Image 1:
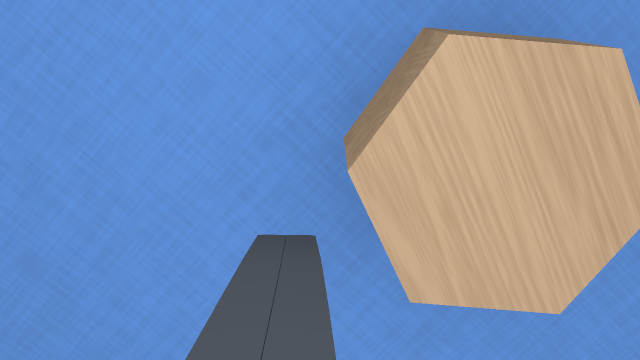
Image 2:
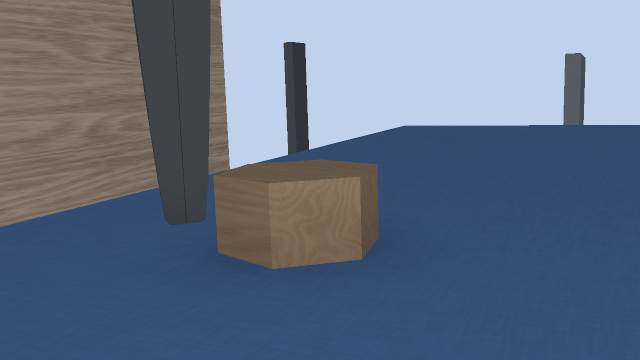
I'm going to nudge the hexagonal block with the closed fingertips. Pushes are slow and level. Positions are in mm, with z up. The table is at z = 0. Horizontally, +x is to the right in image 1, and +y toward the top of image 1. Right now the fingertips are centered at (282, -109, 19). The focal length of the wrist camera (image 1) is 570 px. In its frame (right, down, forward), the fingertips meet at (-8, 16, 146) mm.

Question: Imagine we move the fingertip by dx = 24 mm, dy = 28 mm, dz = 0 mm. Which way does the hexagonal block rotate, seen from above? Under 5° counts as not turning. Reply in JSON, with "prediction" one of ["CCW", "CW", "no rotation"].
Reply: {"prediction": "CW"}
